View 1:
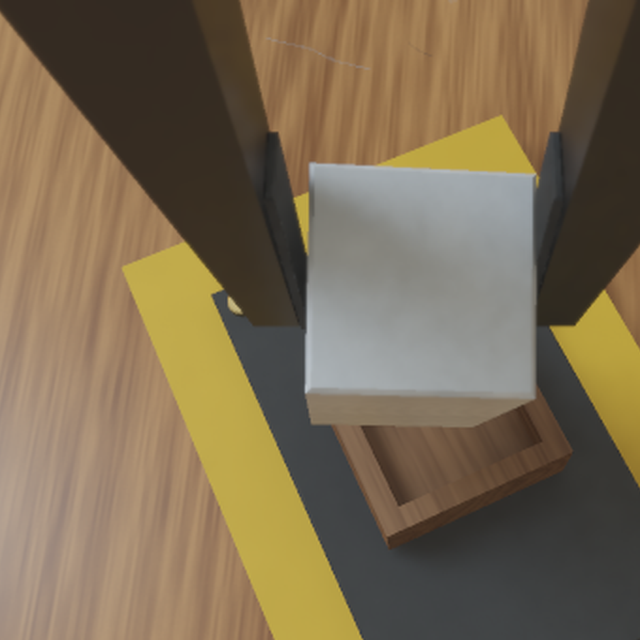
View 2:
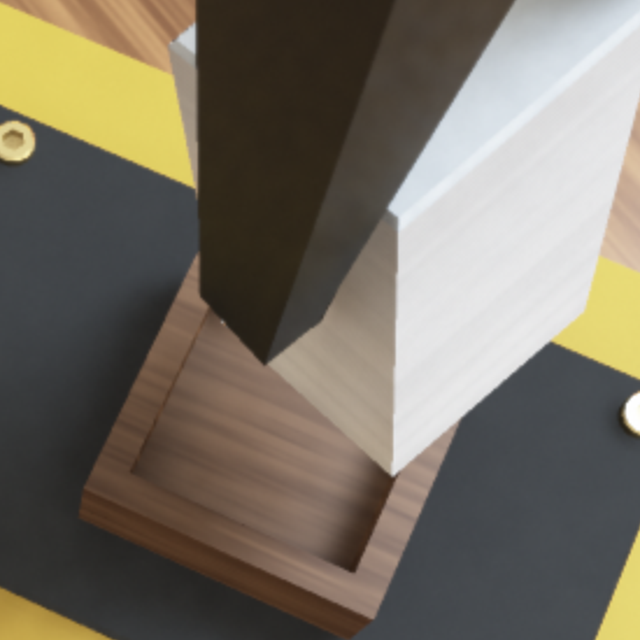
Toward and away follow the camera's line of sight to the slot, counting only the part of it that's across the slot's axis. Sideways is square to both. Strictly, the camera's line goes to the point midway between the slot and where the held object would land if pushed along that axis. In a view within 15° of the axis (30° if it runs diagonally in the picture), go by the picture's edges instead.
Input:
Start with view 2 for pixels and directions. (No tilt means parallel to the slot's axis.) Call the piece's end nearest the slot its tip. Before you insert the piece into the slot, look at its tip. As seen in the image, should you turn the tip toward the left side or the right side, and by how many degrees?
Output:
The left side, 16 degrees
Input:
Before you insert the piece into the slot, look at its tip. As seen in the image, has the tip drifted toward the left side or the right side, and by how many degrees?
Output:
The right side, 16 degrees
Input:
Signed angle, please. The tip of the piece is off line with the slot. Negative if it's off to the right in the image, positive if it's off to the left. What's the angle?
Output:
-16°
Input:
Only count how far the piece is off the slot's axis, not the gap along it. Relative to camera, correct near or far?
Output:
Near
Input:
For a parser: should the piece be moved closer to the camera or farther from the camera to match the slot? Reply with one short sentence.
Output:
It should be moved closer to the camera.
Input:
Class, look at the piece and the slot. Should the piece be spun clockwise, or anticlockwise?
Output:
anticlockwise
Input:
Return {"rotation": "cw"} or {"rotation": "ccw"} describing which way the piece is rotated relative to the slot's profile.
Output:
{"rotation": "cw"}
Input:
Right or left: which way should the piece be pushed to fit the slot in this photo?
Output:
It should be pushed to the left.
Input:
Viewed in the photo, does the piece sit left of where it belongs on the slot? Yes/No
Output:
No
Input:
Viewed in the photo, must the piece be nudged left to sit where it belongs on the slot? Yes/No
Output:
Yes
